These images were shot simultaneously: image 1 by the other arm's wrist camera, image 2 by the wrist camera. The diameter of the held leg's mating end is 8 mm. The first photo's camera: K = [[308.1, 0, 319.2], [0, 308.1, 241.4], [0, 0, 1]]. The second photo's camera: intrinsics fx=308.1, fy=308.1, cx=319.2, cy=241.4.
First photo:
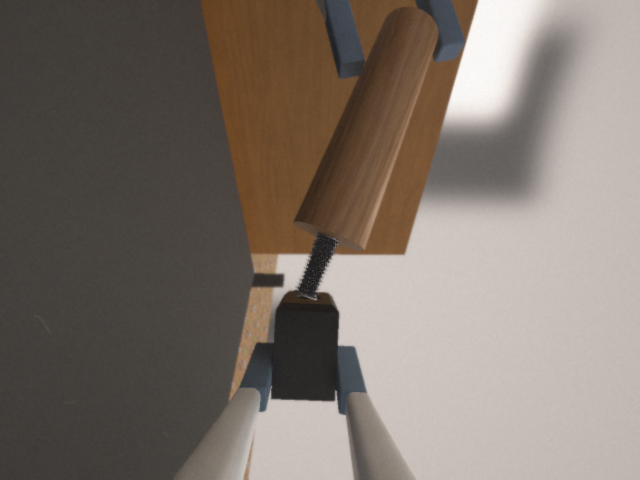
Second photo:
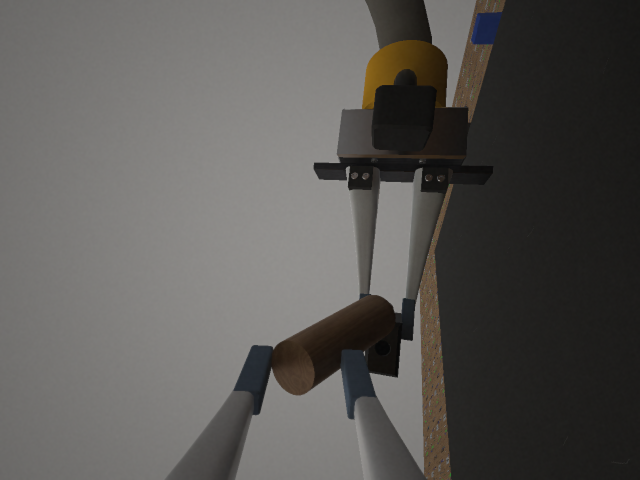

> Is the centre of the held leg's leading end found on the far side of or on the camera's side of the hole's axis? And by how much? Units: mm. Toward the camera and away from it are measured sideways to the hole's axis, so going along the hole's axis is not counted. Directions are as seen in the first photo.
Camera's side, 26.4 mm
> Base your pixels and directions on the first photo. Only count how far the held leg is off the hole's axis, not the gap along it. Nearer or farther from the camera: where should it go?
farther
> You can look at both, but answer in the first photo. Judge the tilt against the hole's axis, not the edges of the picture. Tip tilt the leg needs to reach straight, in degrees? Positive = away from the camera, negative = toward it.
+5°
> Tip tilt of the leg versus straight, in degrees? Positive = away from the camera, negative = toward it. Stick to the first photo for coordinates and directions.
-5°
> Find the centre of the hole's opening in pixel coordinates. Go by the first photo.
[308, 296]
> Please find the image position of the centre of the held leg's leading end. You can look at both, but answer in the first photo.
[304, 295]
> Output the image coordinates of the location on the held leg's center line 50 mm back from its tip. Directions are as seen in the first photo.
[362, 151]
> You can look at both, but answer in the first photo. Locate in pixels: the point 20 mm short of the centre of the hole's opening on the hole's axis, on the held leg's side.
[310, 246]
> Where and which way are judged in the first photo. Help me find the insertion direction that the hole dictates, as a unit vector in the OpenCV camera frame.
[-0.05, 1.00, -0.02]
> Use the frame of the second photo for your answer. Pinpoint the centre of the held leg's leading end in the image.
[387, 308]
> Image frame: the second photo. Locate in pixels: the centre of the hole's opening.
[382, 348]
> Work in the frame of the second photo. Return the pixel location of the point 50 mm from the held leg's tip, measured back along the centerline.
[350, 331]
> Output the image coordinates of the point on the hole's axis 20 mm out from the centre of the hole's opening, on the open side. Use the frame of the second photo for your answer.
[381, 359]
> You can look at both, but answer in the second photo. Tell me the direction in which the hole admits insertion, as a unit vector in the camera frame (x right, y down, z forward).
[0.23, 0.02, 0.97]
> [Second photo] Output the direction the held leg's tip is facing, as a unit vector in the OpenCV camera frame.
[0.54, -0.04, 0.84]
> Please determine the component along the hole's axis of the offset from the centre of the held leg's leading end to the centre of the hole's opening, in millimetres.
4.4 mm
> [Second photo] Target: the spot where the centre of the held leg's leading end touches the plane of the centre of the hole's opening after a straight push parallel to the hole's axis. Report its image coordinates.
[387, 306]
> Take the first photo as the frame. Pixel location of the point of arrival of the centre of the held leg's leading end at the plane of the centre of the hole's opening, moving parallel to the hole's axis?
[304, 310]
